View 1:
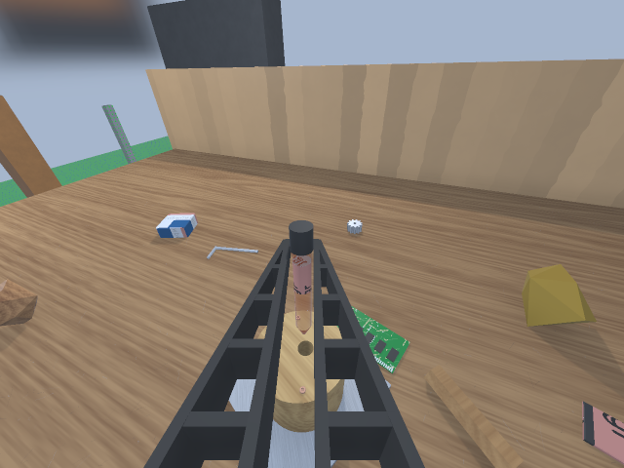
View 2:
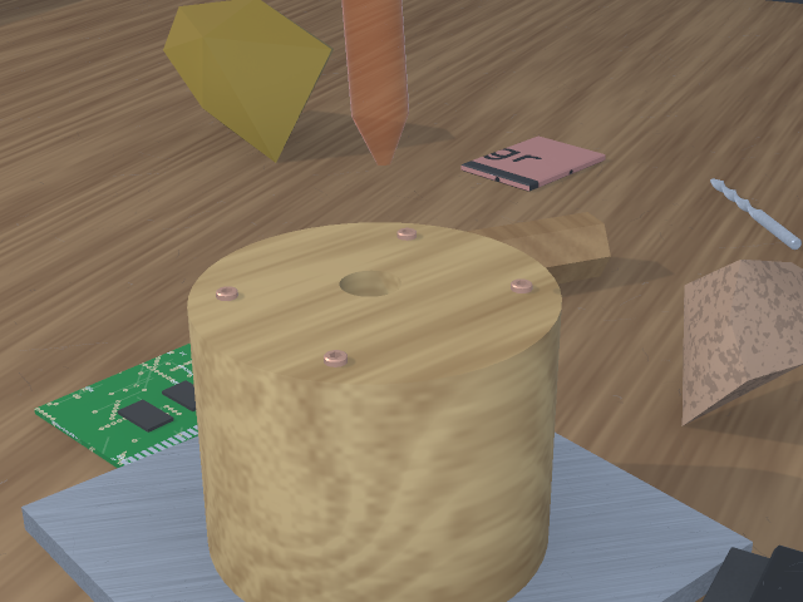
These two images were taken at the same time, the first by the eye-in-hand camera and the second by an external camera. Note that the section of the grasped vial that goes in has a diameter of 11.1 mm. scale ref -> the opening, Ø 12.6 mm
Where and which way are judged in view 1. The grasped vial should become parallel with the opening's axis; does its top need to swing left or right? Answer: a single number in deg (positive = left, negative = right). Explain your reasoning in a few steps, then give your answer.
Tip at (304, 332)
50 mm back along its center line: (302, 281)
If it were straight, that would be at (300, 284)
The difference has a component of 2.2 px right
At about 1.64 px/mm, that's 2.2 / 1.64 = 1.3 mm
Its top leans asin(1.3 / 50) = 1° that way, so its tip points left
Answer: 1

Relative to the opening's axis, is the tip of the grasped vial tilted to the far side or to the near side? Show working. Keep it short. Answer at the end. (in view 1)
If it were straight, the grasped vial would be seen about 33° from end-on
It's seen about 36° from end-on
Its top leans 36 - 33 = 3° to the far side, so its tip points to the near side
Answer: Near side

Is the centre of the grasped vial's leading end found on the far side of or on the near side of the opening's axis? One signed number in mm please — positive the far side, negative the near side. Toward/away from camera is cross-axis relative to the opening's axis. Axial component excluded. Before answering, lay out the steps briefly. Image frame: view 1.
View 1: tip at (304, 332), opening at (305, 348)
View 2: tip at (384, 163), opening at (370, 283)
Let g be the gap along the axis, d the offset away from view 1's camera, and s the offset to the right in view 1
s ≈ -0.4 mm
In view 1 it looks 10.2 mm out along the axis: 0.5 g + 0.87 d = 10.2
In view 2 it looks 23.2 mm out along the axis: 0.91 g + 0.42 s = 23.2
Solving: g = 25.7 mm, d = -3.0 mm
Answer: -3.0
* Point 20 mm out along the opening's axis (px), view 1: (304, 333)
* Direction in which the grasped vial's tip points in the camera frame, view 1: [0.00, 0.85, 0.52]
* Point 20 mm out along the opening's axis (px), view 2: (368, 190)
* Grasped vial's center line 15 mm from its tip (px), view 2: (378, 87)
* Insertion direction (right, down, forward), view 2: [0.00, 0.90, 0.44]
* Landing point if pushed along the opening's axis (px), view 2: (385, 283)
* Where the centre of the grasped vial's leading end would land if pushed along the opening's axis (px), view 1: (305, 351)

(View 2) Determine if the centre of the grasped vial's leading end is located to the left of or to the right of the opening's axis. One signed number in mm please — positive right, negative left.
3.0

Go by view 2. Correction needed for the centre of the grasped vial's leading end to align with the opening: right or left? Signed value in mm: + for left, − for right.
3.0
